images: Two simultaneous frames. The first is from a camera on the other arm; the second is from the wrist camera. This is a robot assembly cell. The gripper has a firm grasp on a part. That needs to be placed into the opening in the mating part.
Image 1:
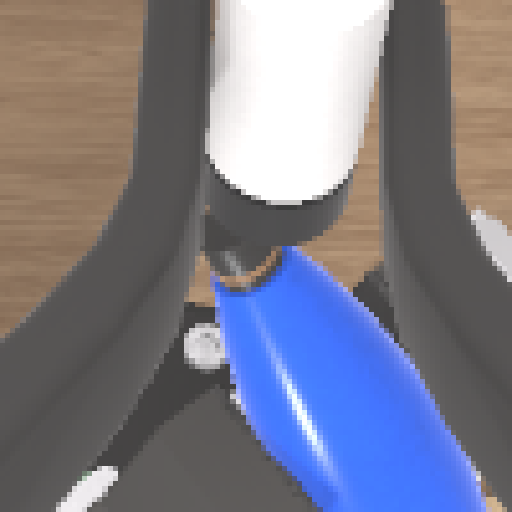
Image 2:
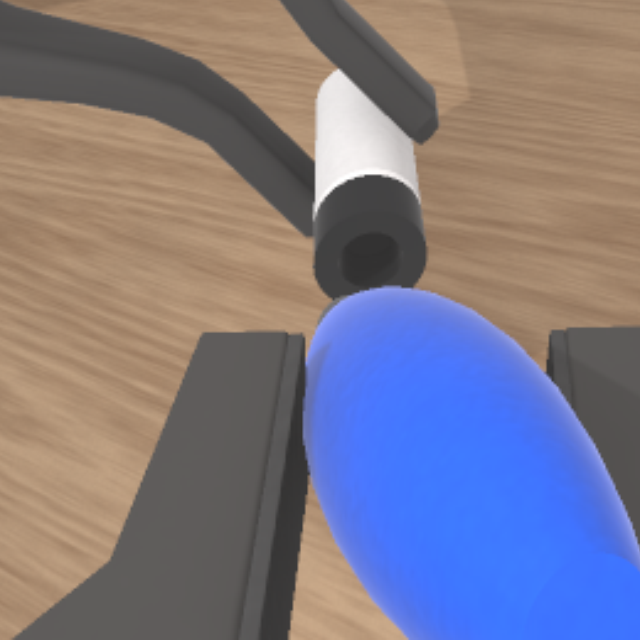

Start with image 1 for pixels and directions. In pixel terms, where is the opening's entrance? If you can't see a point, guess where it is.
(274, 179)
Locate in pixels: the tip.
(226, 224)
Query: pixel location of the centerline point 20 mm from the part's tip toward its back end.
(320, 381)
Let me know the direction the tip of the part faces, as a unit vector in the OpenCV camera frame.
[-0.38, -0.72, -0.58]
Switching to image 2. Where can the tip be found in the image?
(345, 327)
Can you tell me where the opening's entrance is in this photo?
(370, 260)
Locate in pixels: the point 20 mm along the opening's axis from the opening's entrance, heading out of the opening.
(380, 431)
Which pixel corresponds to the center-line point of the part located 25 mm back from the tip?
(406, 406)
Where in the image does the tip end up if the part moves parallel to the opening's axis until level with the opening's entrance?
(344, 278)
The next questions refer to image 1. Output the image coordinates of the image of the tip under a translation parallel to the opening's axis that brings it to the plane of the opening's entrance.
(232, 182)
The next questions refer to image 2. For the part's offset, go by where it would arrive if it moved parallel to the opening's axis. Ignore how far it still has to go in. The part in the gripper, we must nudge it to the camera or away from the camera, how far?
To the camera, 1.8 mm.
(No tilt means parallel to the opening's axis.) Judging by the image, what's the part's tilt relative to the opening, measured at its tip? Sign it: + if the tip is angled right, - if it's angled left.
-10°
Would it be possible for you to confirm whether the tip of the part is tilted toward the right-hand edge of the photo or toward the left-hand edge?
It is tilted toward the left-hand edge.
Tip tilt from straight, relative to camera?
29° away from the camera.
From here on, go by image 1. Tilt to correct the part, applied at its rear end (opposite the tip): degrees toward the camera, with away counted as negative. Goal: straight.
-13°
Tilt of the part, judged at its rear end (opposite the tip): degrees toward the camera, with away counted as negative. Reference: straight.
13°
